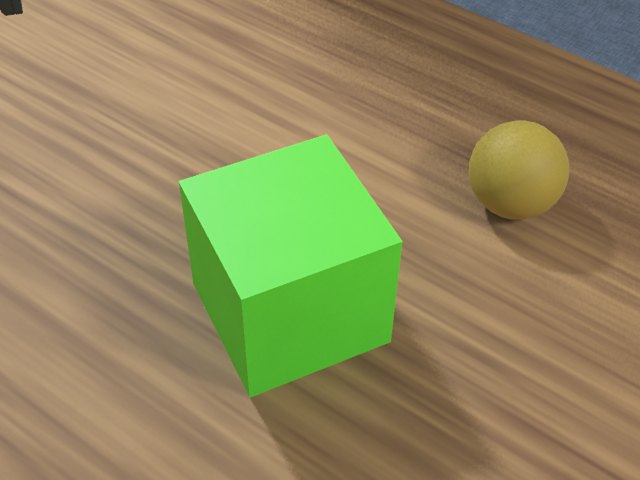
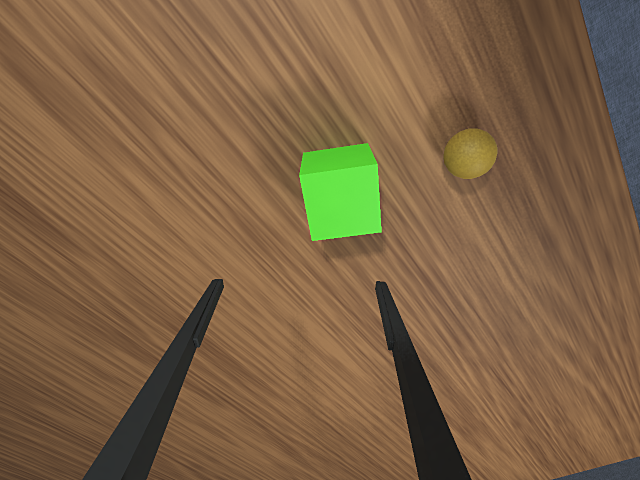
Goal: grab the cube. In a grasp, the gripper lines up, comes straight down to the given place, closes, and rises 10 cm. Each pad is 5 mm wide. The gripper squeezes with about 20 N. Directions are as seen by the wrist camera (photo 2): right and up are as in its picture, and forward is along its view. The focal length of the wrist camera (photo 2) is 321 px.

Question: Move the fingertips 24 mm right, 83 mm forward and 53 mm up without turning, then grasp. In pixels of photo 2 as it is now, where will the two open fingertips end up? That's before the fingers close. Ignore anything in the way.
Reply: (289, 196) and (388, 198)

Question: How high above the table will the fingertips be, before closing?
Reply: 43 mm

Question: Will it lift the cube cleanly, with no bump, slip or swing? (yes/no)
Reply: yes

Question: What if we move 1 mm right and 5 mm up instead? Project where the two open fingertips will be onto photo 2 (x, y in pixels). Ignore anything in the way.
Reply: (225, 273) and (377, 275)

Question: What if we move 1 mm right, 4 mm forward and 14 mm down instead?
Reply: (228, 310) and (376, 312)

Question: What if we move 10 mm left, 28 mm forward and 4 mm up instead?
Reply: (220, 269) and (349, 271)

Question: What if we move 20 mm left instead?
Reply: (182, 282) and (333, 284)

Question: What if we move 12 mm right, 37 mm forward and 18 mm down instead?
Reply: (262, 304) and (385, 306)

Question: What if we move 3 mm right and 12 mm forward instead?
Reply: (236, 279) and (376, 281)

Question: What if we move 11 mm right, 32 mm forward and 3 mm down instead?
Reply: (258, 280) and (384, 281)

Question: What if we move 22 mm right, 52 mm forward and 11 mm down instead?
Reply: (281, 289) and (395, 291)
